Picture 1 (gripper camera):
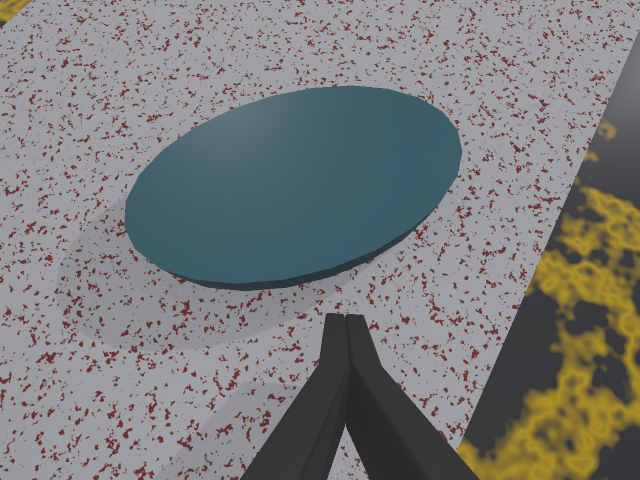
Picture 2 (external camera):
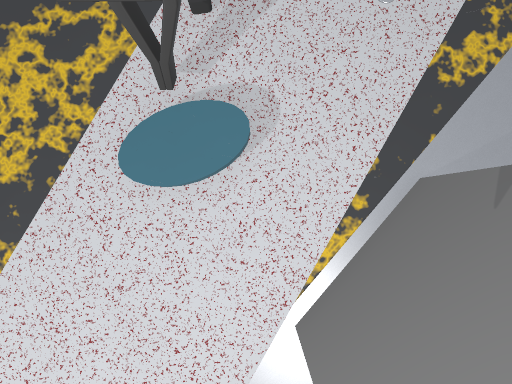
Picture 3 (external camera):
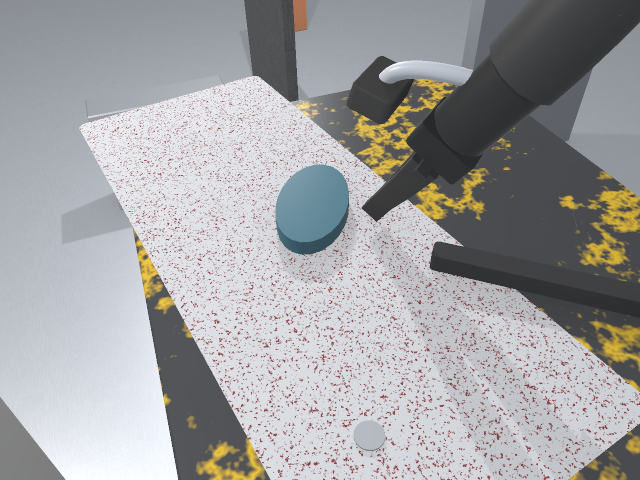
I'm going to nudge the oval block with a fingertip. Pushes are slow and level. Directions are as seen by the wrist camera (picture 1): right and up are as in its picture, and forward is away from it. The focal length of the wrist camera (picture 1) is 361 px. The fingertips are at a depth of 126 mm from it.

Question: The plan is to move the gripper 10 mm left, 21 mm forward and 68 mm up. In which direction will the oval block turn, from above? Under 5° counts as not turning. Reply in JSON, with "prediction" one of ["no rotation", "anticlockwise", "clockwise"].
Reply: {"prediction": "anticlockwise"}
